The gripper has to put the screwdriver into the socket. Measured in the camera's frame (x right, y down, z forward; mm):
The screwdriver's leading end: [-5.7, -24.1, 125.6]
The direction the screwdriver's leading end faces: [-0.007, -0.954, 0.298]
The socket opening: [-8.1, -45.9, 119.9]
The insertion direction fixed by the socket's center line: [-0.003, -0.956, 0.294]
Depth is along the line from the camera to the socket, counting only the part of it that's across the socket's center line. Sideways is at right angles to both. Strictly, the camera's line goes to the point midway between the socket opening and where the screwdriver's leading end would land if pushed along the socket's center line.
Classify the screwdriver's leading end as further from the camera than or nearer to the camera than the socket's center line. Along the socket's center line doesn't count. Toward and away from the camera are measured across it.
Further
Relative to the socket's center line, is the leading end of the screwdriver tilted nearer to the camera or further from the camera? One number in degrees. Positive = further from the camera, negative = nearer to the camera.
0
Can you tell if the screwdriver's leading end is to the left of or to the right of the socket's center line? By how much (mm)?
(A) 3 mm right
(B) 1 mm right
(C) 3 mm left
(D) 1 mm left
A
